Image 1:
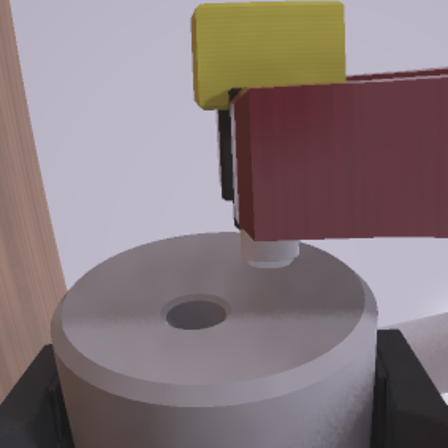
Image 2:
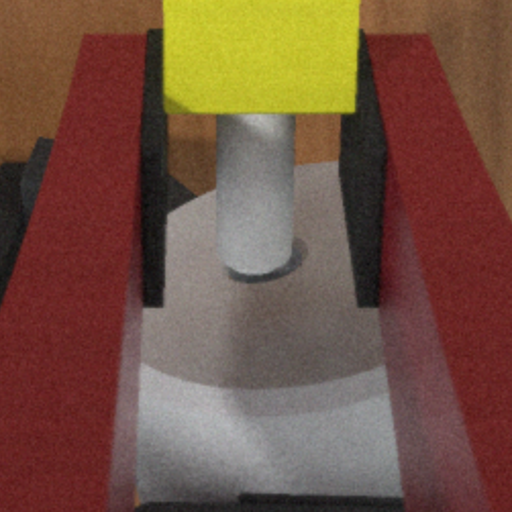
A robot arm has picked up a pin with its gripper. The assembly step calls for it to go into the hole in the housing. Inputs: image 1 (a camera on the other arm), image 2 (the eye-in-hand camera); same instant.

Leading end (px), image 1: (270, 263)
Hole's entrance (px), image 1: (195, 311)
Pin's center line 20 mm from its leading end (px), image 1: (264, 106)
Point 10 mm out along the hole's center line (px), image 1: (189, 242)
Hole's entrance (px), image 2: (263, 257)
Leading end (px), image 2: (253, 260)
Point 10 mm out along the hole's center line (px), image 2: (245, 175)
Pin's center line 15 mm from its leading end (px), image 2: (255, 124)
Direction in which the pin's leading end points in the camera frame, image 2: [0.00, 0.89, 0.45]
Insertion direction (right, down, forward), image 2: [0.20, 0.88, 0.43]
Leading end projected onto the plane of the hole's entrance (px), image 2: (265, 311)
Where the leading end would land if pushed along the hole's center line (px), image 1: (271, 304)
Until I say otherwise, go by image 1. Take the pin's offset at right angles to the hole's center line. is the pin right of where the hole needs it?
yes
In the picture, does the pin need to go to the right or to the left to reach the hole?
It needs to go to the left.
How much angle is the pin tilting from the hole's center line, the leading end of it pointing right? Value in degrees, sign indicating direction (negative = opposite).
0
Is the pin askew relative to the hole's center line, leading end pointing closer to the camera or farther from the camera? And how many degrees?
12 degrees closer
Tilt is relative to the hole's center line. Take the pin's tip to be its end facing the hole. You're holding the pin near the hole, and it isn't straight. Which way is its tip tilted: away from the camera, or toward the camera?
toward
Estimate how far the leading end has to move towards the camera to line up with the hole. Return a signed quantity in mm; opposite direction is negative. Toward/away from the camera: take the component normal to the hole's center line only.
0.6
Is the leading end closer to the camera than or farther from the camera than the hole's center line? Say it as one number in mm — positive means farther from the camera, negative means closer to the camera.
0.6
